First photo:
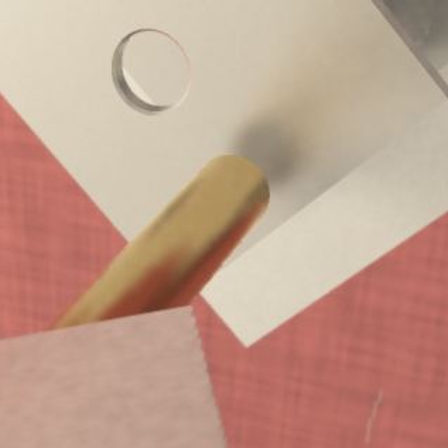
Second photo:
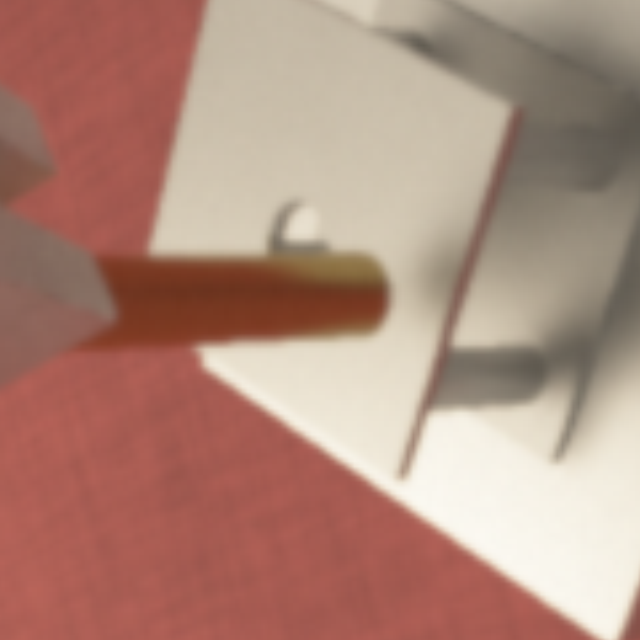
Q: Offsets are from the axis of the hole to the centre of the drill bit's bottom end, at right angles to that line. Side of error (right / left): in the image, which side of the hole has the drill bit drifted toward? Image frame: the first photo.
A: Right
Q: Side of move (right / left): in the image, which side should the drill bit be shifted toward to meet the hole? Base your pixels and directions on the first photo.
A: Left
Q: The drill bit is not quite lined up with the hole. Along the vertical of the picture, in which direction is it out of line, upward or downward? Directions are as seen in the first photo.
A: Downward
